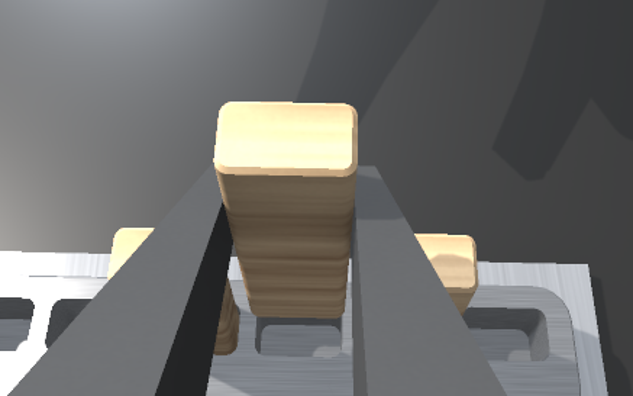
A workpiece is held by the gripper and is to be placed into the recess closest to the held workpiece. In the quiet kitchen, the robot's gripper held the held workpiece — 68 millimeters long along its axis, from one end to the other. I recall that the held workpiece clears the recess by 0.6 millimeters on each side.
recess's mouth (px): (299, 329)
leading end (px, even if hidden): (298, 291)
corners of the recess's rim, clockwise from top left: (257, 302), (342, 304), (342, 357), (254, 355)
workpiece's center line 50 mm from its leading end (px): (290, 190)
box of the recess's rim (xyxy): [254, 302, 342, 357]
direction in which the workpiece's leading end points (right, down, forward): [-0.02, 0.56, 0.83]
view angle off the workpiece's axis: 17 degrees
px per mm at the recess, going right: 4.4
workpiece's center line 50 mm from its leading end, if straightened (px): (292, 191)
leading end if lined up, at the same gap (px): (296, 291)
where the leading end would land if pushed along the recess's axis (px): (300, 329)
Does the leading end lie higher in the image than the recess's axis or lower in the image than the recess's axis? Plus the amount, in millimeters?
0 mm
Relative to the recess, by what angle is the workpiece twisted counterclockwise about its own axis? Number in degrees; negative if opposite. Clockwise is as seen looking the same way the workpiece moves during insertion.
0
